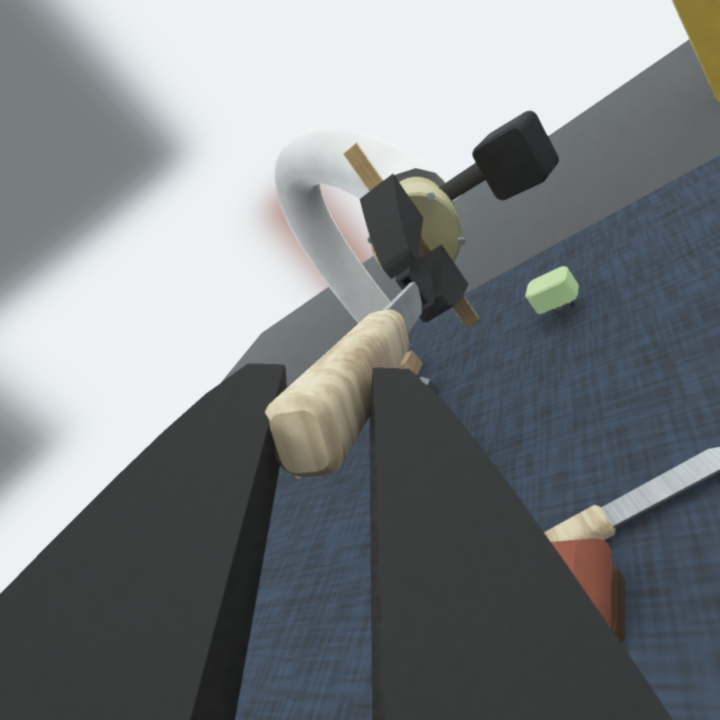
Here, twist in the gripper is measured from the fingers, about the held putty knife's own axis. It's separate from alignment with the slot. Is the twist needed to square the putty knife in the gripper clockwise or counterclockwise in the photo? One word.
clockwise
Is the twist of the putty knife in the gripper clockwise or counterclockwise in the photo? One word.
counterclockwise
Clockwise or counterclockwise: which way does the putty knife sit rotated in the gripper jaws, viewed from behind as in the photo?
Counterclockwise
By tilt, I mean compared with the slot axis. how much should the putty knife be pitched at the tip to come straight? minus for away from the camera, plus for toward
+11°
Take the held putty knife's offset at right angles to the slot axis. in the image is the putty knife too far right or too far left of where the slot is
too far right
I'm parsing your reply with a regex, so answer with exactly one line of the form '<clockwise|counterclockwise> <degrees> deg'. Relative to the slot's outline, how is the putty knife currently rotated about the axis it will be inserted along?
clockwise 21 deg
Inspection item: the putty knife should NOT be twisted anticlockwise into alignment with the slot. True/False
False
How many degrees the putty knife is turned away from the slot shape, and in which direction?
21° clockwise
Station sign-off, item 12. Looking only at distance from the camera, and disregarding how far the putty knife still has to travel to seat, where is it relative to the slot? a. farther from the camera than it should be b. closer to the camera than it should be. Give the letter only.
b
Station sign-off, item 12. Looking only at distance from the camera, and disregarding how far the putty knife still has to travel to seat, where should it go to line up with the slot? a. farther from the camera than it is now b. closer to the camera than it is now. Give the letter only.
a
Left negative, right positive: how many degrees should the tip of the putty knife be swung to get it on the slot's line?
-9°
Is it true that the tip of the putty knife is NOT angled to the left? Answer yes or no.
yes
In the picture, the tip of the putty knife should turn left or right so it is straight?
left
